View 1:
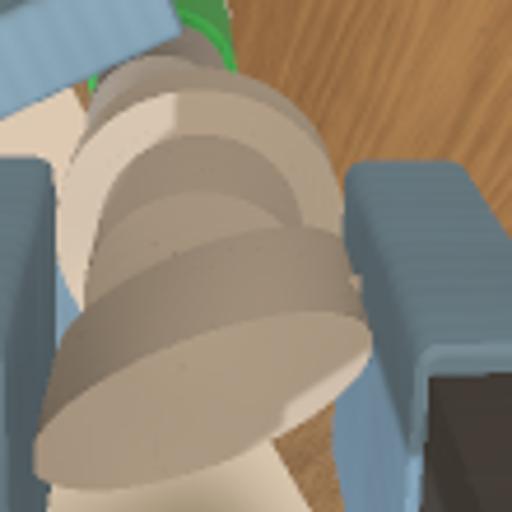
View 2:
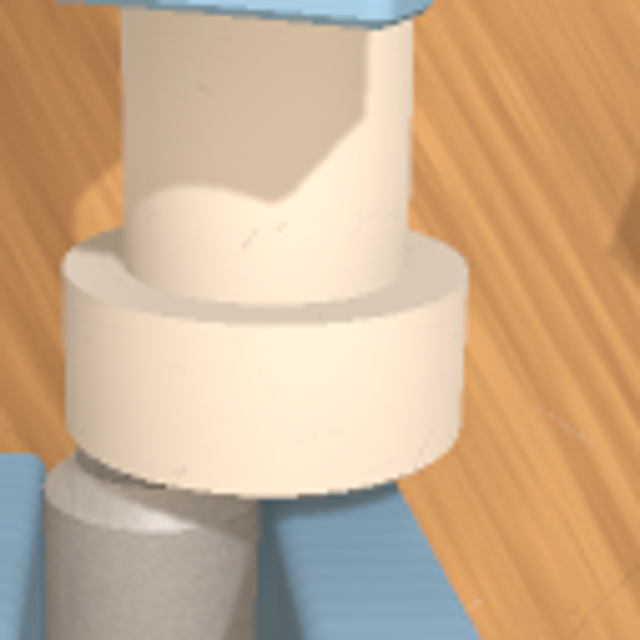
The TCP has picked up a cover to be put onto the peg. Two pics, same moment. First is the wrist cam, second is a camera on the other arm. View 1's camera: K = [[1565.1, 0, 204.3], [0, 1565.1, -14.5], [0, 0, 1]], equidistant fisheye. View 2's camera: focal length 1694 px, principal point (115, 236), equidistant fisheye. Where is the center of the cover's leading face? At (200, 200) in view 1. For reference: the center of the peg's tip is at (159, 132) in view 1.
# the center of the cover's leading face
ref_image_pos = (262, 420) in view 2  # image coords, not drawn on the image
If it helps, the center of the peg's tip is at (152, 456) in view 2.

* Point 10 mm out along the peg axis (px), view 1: (157, 160)
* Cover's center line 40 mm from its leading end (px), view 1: (199, 357)
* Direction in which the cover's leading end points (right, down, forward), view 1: [0.00, -0.13, 0.99]
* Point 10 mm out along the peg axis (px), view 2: (154, 306)
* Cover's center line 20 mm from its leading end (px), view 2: (267, 109)
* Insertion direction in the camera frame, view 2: [-0.01, 0.97, 0.26]
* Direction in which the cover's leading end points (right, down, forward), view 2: [0.01, 0.96, 0.26]
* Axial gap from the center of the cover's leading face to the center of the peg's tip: 2.1 mm
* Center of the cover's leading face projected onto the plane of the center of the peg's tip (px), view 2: (261, 451)
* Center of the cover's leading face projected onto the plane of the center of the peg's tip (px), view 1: (200, 194)
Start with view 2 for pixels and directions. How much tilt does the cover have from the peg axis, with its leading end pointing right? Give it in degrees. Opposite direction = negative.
+1.0
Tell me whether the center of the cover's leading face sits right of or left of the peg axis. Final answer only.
Right
